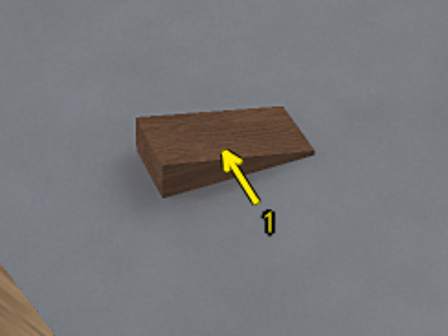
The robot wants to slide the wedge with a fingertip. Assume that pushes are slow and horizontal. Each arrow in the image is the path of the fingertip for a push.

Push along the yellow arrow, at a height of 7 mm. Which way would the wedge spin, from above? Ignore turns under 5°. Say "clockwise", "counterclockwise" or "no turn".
counterclockwise

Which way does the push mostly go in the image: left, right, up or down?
up
